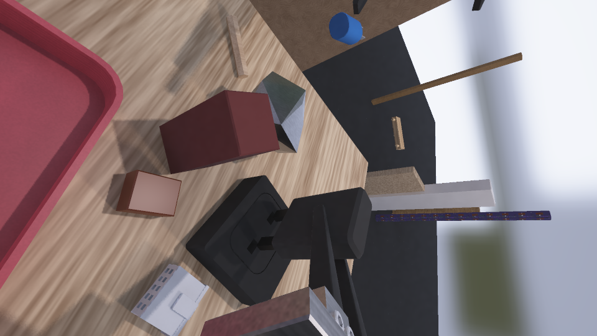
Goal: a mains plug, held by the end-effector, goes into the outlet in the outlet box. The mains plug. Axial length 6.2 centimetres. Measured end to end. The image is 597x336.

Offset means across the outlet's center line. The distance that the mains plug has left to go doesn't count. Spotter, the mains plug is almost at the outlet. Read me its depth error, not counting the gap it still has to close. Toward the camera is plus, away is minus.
-3.0 mm

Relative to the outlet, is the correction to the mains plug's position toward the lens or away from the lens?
Toward the lens

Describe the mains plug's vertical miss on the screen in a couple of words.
Too far up

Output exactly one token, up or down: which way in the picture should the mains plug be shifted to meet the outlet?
down

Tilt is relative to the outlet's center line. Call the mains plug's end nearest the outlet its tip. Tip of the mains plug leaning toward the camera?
Yes

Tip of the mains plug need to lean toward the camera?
No

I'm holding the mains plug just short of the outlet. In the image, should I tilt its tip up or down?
Up

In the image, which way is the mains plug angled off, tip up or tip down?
Tip down
